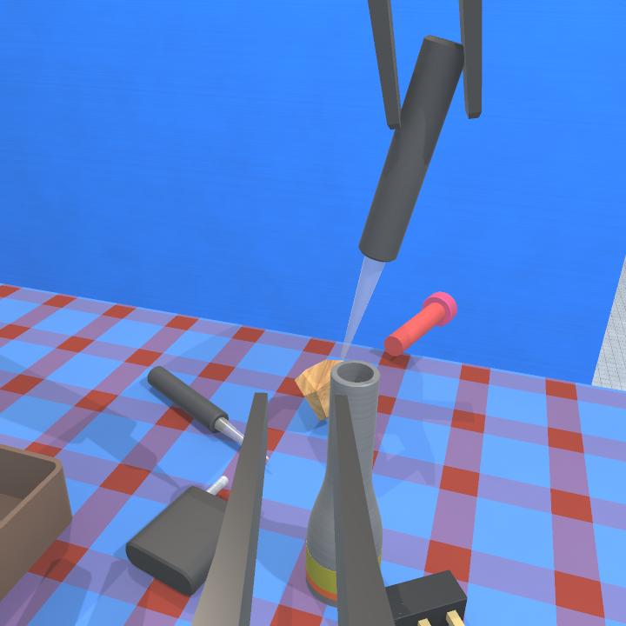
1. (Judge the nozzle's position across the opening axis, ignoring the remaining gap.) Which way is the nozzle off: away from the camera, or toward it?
away
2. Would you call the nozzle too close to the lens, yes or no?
No
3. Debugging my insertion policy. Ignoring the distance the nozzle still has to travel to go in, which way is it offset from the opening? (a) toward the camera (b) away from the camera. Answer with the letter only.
b
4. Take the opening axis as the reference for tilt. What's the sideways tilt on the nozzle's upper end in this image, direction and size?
Right, 13.1°
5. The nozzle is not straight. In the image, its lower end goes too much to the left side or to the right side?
left
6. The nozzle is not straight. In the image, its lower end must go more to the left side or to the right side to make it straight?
right
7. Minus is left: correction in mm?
4.8 mm
